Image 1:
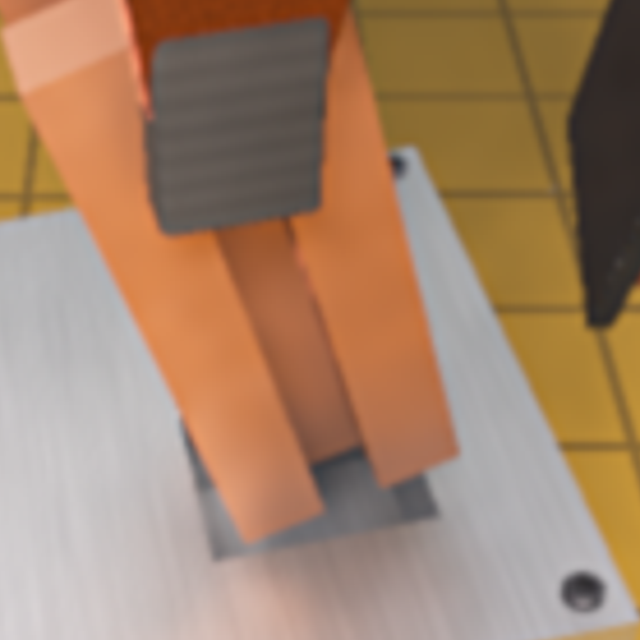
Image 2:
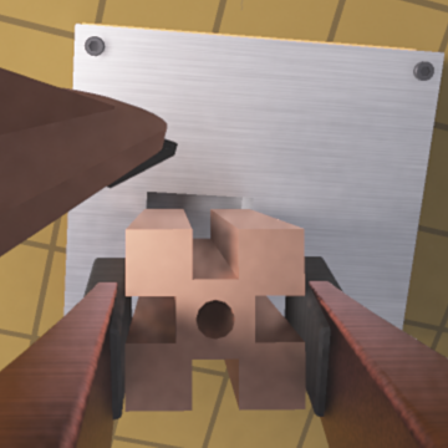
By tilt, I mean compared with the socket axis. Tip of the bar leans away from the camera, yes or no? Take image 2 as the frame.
Yes
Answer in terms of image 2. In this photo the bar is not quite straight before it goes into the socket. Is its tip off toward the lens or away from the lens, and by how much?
Away from the lens, 13°
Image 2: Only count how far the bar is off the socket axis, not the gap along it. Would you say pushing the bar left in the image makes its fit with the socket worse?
Yes
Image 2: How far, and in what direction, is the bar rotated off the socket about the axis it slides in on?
4 degrees counterclockwise
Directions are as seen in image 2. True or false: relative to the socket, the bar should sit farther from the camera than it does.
False
